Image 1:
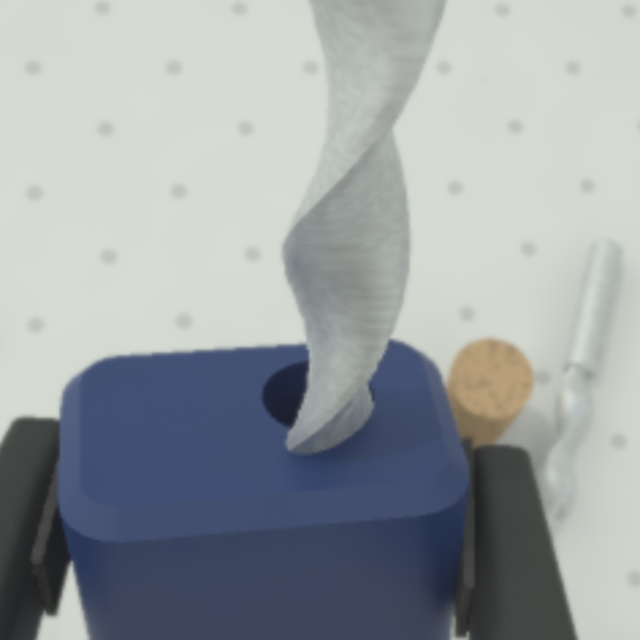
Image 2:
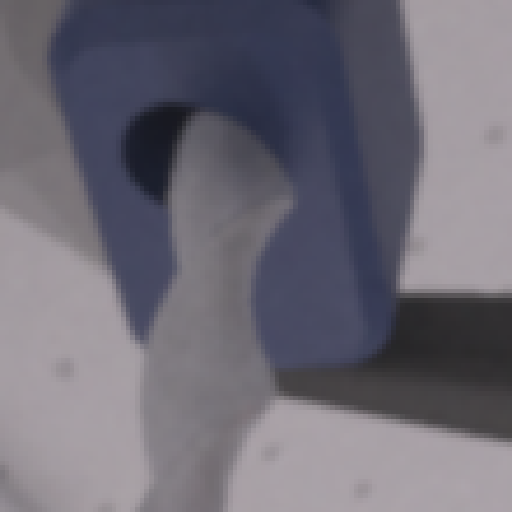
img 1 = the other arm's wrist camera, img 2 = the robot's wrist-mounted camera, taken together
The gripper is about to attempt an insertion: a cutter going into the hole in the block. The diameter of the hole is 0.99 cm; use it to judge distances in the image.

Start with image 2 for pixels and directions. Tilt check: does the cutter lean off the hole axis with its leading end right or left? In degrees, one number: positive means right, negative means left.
-4

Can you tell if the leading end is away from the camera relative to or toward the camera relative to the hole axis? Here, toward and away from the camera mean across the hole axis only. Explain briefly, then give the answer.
Image 2: leading end at (238, 155), hole at (182, 158)
Image 1: leading end at (330, 423), hole at (318, 395)
Let g be the gap along the axis, d the offset away from image 2's camera, and s the offset to the right in image 2
s ≈ 4.1 mm
In image 2 it looks -1.6 mm out along the axis: 0.6 g + 0.8 d - 0.02 s = -1.6
In image 1 it looks 1.0 mm across the axis (right is positive): -0.94 d - 0.34 s = 1.0
Solving: g = 0.9 mm, d = -2.5 mm
Final answer: Toward

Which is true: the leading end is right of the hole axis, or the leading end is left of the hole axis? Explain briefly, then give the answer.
Leading end at (238, 155), hole at (182, 158)
Gap along the axis ≈ 0.8 mm
Pushed straight in, it lands at (240, 149)
Its miss has a component of 52.9 px right
Scale that way ≈ 12.88 px/mm
Offset = 52.9 / 12.88 = 4.1 mm
Final answer: Right

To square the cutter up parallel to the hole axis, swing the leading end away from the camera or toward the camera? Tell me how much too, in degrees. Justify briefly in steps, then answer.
Leading end at (238, 155)
30 mm back along its center line: (208, 392)
If it were straight, that would be at (169, 412)
The difference has a component of 29.2 px toward the camera
At about 10.79 px/mm, that's 29.2 / 10.79 = 2.7 mm
Its rear end leans asin(2.7 / 30) = 5° that way, so its leading end points away from the camera
Final answer: Toward, 5°
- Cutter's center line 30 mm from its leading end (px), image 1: (359, 115)
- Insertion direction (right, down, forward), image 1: [-0.05, 0.68, 0.73]
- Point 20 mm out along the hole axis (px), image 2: (134, 322)
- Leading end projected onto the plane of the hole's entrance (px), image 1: (330, 431)

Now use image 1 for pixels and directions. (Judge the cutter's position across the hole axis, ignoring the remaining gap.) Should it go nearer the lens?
No

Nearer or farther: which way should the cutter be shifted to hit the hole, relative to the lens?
Farther
